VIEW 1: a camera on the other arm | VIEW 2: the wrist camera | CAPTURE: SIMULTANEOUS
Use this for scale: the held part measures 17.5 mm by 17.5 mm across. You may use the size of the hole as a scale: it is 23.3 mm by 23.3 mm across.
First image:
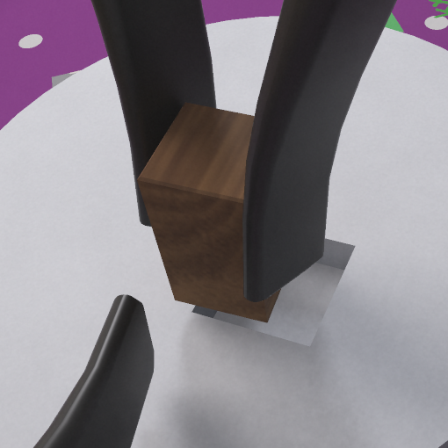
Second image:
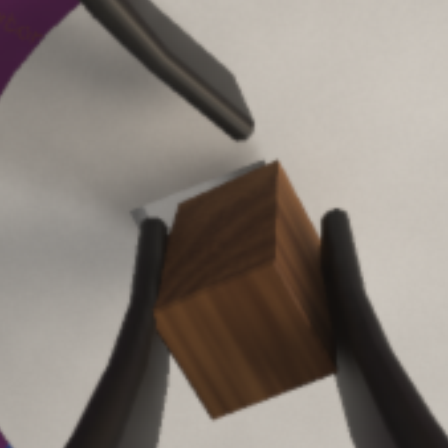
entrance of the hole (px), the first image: (275, 277)
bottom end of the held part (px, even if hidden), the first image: (238, 273)
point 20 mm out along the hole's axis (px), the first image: (259, 207)
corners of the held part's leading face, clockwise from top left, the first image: (213, 230), (295, 248), (266, 321), (178, 300)
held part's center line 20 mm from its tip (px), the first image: (225, 203)
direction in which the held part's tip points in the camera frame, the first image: [-0.01, 0.64, 0.77]
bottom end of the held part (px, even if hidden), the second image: (253, 225)
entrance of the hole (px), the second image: (224, 246)
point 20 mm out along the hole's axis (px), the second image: (223, 309)
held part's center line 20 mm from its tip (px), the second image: (247, 290)
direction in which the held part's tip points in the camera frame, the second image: [0.06, -0.34, 0.94]
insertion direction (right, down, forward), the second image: [-0.01, -0.31, 0.95]
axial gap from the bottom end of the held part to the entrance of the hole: 2.2 mm
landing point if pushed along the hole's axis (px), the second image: (252, 220)
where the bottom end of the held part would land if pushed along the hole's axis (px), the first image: (240, 280)
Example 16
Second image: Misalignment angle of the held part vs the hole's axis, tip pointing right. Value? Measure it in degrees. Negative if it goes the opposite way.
4
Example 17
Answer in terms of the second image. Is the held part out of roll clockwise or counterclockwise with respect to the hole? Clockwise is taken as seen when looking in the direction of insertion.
counterclockwise
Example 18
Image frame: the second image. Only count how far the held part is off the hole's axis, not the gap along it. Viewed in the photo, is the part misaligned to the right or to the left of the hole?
Right
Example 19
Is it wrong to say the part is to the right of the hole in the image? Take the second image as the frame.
No
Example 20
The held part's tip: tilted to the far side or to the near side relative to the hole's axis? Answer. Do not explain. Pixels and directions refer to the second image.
near side
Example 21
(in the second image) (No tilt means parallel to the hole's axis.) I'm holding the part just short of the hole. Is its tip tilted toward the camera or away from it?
Toward the camera.
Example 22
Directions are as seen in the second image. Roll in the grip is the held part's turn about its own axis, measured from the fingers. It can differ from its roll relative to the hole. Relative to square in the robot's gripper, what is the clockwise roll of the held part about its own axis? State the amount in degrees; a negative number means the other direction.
-25
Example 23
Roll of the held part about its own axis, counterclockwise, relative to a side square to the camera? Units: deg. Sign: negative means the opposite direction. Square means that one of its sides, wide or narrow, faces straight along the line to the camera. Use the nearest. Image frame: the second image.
31
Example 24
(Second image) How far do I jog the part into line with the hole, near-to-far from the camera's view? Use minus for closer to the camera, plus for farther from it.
+4.6 mm
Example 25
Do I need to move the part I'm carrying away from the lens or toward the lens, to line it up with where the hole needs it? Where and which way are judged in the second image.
I need to move it away from the lens.
